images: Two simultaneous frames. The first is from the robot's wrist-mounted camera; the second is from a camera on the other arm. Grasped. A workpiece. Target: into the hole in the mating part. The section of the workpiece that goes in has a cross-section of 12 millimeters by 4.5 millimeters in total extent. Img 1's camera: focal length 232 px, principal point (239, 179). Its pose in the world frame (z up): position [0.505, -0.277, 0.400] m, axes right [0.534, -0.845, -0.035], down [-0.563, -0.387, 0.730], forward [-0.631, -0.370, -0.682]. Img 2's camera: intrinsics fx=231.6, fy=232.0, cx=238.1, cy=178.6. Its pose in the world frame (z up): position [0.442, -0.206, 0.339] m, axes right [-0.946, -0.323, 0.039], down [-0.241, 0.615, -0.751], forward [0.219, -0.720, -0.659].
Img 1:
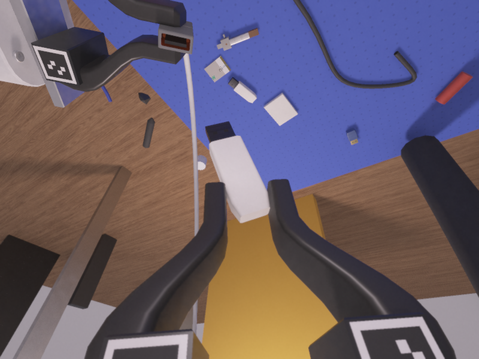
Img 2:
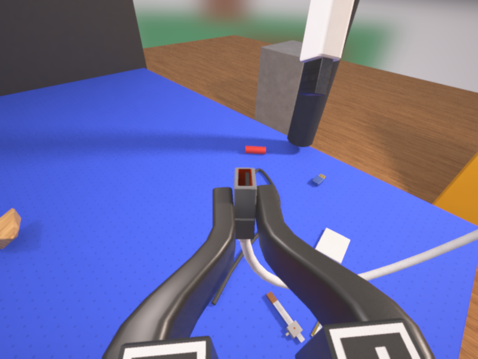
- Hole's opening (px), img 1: (175, 42)
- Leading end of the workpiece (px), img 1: (217, 126)
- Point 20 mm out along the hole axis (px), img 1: (174, 59)
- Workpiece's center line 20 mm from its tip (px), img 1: (230, 157)
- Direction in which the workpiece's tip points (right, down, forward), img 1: [-0.34, -0.80, 0.49]
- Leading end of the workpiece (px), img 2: (311, 94)
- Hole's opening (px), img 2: (245, 176)
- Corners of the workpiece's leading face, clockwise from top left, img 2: (298, 94), (315, 93), (325, 95), (308, 95)
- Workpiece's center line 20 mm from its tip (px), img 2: (323, 36)
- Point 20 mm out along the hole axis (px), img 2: (246, 122)
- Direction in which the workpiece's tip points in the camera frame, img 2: [-0.13, 0.95, 0.29]
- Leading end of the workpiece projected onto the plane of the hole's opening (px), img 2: (302, 153)
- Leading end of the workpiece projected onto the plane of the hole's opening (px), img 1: (212, 101)

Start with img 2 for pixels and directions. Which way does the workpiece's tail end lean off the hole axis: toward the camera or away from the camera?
Away

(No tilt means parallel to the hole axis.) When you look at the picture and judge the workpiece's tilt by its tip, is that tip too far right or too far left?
The tip is too far left.

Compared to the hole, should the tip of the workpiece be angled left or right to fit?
Right.

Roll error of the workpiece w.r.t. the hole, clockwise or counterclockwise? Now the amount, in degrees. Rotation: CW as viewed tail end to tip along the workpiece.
15° counterclockwise

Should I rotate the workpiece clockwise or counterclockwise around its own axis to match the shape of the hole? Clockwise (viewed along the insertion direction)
Clockwise

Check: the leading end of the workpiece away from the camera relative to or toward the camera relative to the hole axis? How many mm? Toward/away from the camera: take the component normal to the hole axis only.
25 mm away

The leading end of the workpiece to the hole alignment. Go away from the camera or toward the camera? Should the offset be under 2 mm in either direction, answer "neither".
Toward

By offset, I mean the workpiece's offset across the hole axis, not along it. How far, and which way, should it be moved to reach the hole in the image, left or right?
22 mm left

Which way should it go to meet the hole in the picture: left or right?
Left
